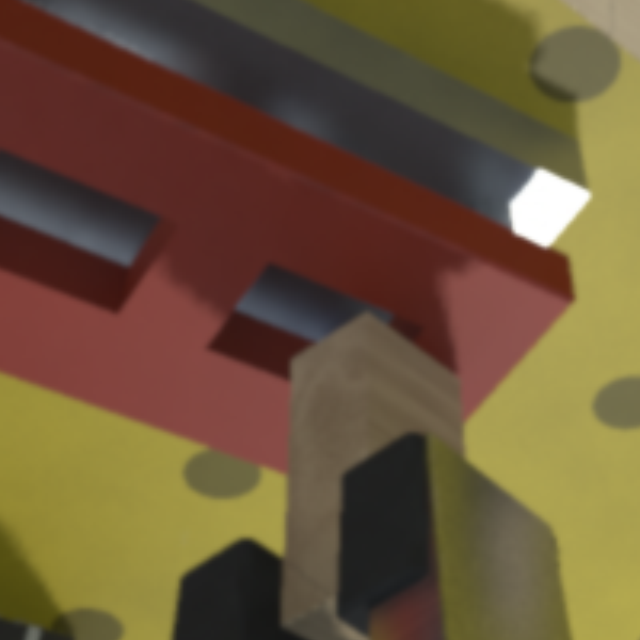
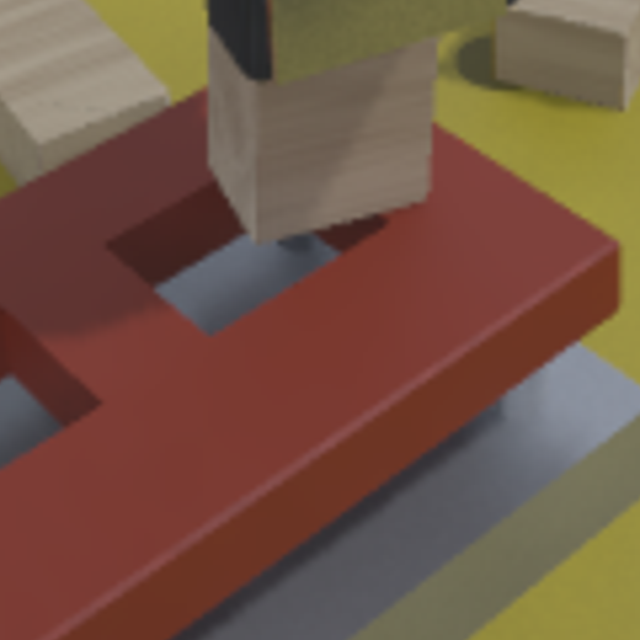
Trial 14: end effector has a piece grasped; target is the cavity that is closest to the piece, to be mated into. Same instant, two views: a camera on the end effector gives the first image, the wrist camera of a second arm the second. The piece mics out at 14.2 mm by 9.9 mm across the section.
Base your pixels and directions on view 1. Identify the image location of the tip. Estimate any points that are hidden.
(377, 368)
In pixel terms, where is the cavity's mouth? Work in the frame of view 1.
(315, 338)
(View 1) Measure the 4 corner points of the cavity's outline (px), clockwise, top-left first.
(269, 261), (425, 327), (357, 407), (204, 348)
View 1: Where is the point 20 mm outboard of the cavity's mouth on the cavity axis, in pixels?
(306, 499)
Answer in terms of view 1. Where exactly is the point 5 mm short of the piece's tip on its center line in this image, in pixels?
(378, 407)
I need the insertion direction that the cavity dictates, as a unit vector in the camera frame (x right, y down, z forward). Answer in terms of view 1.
[-0.10, -0.57, 0.81]
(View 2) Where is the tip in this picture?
(316, 183)
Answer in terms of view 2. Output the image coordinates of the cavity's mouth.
(246, 234)
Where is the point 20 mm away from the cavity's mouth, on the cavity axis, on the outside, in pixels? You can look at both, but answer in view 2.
(229, 15)
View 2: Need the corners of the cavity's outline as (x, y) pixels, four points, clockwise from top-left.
(102, 244), (278, 143), (390, 223), (210, 337)
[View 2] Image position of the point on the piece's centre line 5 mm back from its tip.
(318, 132)
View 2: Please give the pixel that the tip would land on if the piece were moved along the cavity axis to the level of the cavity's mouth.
(317, 191)
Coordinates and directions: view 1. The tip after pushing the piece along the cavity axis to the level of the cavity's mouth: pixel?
(377, 362)
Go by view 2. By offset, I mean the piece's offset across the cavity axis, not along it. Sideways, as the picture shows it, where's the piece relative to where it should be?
Too far right
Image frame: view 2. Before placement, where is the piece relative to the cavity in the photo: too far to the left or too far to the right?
It's too far to the right.
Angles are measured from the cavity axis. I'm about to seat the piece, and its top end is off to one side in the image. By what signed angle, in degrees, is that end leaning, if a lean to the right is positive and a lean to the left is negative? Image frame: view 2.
4.1°
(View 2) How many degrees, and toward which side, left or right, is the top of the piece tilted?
4.1 degrees, right
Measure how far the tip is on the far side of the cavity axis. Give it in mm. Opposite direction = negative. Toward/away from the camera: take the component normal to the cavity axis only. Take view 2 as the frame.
4.4
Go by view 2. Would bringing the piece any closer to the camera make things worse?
No
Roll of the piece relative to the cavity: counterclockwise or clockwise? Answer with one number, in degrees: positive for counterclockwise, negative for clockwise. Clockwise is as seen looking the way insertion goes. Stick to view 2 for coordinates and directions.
-17.5
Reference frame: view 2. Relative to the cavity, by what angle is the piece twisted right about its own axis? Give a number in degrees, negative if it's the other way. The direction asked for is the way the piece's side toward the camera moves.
-17.5
